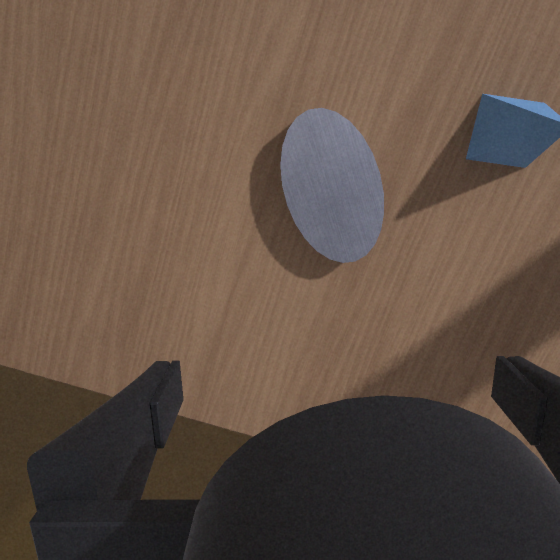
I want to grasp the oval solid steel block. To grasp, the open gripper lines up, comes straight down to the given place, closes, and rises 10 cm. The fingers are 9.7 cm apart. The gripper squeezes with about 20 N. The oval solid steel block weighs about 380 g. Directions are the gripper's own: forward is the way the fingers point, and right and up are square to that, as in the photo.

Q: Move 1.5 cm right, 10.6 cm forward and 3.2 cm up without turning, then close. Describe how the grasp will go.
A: It's held firmly, and lifts cleanly.

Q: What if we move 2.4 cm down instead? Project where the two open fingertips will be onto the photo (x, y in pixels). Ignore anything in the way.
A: (188, 443) and (484, 441)

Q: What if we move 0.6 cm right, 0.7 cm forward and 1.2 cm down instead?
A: (207, 401) and (496, 398)

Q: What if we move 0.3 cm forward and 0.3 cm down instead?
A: (185, 383) and (487, 380)

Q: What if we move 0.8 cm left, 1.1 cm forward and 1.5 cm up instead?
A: (163, 323) and (459, 319)

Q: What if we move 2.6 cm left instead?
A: (101, 381) and (409, 377)

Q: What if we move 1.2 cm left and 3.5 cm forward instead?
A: (171, 334) and (420, 331)

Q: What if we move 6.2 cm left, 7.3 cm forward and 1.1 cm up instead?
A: (84, 282) and (290, 279)

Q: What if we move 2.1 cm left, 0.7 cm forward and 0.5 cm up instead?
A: (122, 356) and (420, 352)
